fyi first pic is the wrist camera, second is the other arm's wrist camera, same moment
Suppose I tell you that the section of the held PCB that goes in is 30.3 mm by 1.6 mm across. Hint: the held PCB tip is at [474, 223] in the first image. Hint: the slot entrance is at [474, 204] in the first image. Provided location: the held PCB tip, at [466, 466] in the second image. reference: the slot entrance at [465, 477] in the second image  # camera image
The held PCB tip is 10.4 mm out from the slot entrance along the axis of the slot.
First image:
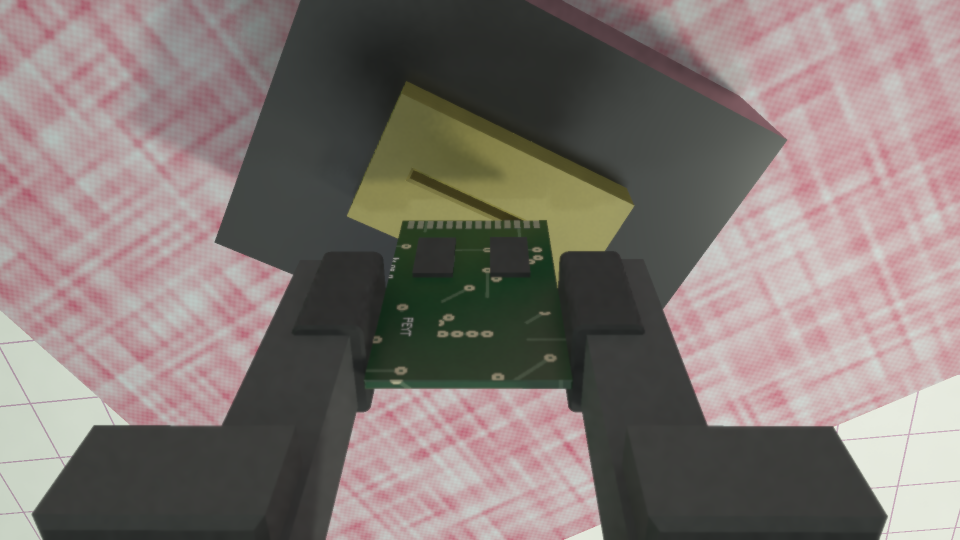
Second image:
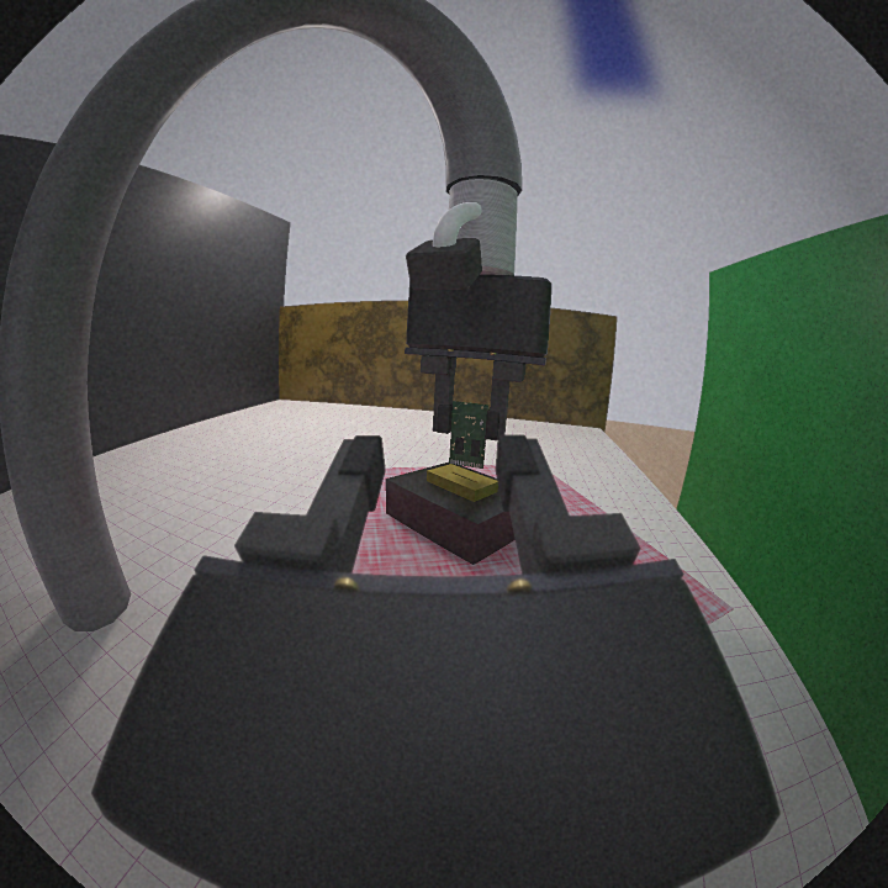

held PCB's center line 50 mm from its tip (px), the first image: [468, 367]
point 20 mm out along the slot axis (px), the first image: [473, 245]
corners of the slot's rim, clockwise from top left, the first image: [413, 171], [537, 228], [533, 235], [409, 179]
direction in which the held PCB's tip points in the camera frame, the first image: [0.01, -0.49, 0.87]
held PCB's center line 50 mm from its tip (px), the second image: [470, 408]
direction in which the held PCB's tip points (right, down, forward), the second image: [-0.06, 0.96, 0.27]
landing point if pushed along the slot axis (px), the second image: [465, 477]
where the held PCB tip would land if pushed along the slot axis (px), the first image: [475, 203]
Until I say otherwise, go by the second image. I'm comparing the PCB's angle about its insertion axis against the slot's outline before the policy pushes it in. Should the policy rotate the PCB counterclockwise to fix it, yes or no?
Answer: No.
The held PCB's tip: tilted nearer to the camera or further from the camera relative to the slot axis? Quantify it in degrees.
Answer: 0°
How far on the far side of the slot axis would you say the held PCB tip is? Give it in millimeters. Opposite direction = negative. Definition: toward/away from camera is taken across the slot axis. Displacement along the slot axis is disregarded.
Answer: -0.2
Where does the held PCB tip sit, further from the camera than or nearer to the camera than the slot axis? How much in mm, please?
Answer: nearer, 0.2 mm
